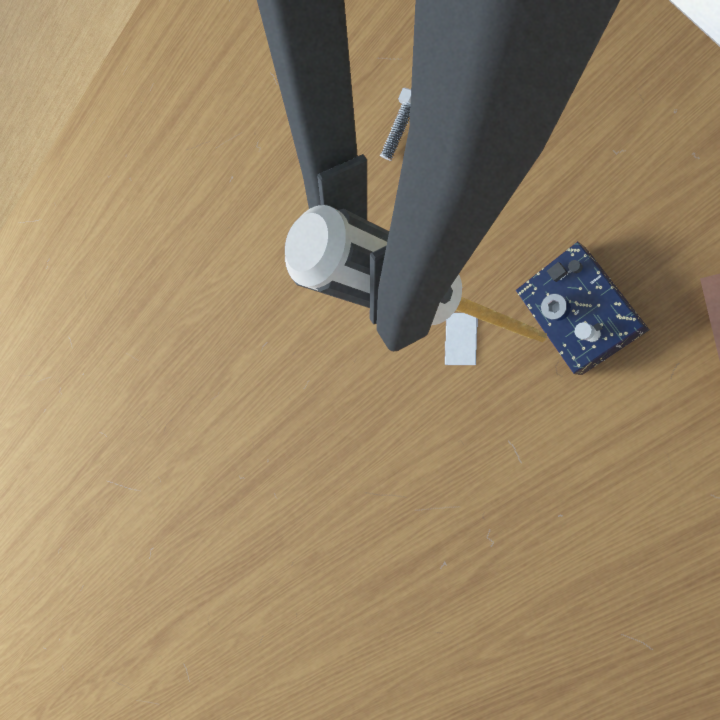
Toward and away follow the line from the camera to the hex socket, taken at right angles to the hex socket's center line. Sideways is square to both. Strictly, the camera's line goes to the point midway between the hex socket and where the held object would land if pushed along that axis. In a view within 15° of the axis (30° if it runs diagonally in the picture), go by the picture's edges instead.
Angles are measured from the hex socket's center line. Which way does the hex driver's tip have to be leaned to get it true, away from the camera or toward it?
Away

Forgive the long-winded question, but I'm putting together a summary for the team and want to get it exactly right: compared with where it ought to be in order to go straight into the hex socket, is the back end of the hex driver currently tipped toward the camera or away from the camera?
Away

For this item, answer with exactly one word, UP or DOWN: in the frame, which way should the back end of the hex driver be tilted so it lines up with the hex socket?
DOWN

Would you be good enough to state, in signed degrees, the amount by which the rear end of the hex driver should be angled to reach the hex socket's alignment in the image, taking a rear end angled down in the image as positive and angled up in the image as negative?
+2°

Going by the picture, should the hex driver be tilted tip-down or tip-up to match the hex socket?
tip-up

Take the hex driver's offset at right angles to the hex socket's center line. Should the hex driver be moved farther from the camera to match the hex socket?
Yes

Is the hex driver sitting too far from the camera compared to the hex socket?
No

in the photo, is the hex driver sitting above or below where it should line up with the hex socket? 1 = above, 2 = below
2

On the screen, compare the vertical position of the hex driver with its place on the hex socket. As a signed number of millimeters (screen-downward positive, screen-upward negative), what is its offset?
+14.2 mm

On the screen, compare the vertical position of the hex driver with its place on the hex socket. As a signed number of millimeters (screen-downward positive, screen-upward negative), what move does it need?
-14.2 mm
